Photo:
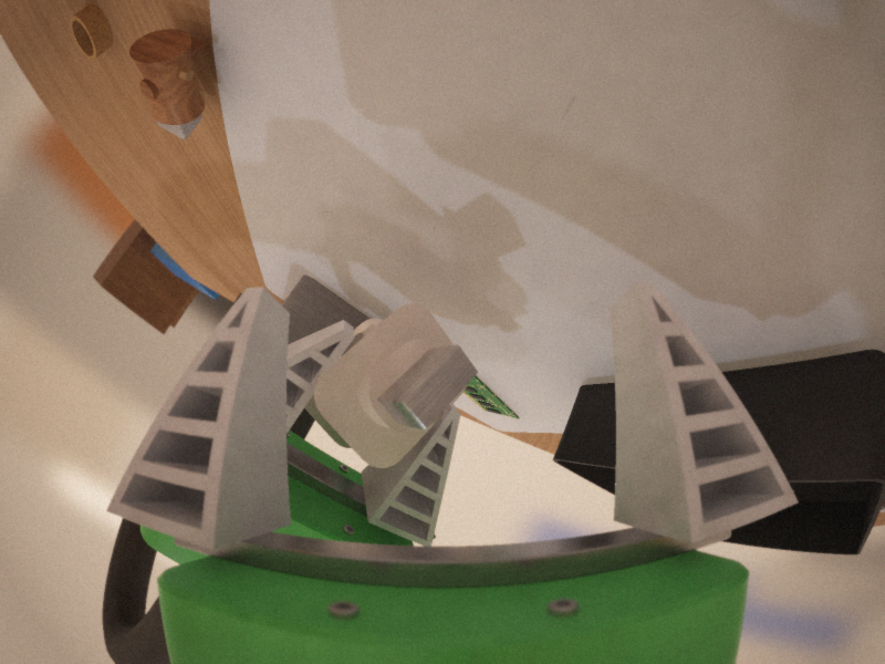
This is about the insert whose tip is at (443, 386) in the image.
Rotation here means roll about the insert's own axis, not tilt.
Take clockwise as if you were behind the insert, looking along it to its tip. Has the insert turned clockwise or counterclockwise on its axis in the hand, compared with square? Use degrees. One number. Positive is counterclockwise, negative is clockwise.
15.4
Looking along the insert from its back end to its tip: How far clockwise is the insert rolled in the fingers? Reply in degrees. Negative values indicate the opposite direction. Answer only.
-15.4
